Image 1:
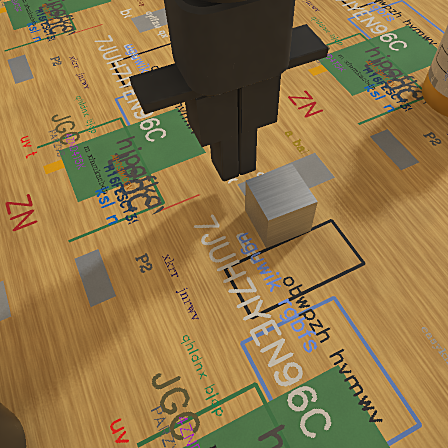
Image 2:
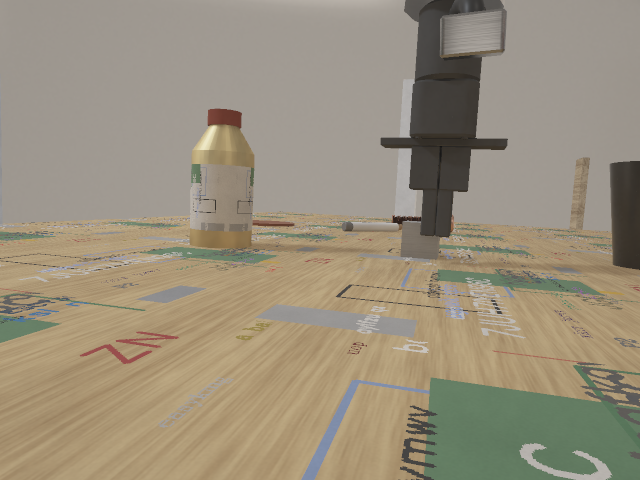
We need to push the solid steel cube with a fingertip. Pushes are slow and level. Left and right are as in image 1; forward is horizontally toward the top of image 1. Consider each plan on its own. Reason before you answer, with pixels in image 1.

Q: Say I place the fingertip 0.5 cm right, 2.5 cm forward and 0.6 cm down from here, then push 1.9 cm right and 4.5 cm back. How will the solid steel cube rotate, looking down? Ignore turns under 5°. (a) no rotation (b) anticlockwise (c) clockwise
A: Center of mass: (279, 206)
Path: (241, 143) to (273, 196)
The line of the push goes through the center of mass.
That leaves almost no lever to turn it.
Answer: a

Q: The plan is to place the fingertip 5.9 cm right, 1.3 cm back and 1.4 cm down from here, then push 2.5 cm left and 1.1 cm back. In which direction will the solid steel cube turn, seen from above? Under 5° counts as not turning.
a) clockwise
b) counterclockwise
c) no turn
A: Center of mass: (279, 206)
Path: (327, 193) to (289, 208)
The line of the push goes through the center of mass.
That leaves almost no lever to turn it.
Answer: c

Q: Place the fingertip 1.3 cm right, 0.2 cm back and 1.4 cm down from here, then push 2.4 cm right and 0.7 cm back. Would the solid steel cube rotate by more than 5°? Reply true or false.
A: Center of mass: (279, 206)
Path: (254, 182) to (292, 189)
Looking along the push, its line passes 2.0 cm left of the center of mass.
Pushing on the left turns it clockwise.
Answer: true
